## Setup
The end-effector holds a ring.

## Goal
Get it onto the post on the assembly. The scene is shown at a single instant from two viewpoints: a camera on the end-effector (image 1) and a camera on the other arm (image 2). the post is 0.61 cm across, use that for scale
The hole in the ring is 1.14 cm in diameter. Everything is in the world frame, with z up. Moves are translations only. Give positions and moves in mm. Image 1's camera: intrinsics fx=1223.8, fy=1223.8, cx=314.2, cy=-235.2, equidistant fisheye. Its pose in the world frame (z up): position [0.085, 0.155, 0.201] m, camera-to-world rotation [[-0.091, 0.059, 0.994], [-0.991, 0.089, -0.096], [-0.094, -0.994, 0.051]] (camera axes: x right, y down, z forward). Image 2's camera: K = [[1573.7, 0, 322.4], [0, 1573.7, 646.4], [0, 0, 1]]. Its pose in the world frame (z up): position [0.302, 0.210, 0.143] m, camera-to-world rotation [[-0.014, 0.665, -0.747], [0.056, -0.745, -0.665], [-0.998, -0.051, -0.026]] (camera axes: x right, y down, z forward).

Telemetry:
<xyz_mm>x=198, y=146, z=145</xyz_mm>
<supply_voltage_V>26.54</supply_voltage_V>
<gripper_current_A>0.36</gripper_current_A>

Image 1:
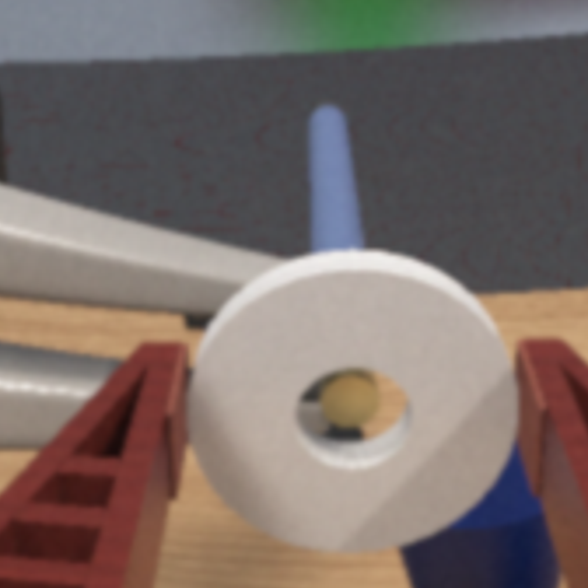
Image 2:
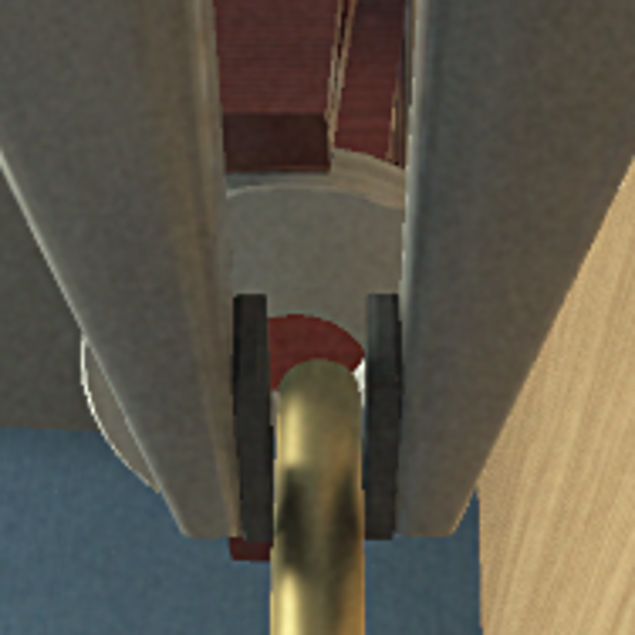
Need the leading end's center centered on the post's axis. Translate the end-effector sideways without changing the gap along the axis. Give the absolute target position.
x=198, y=146, z=143
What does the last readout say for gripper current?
0.36 A
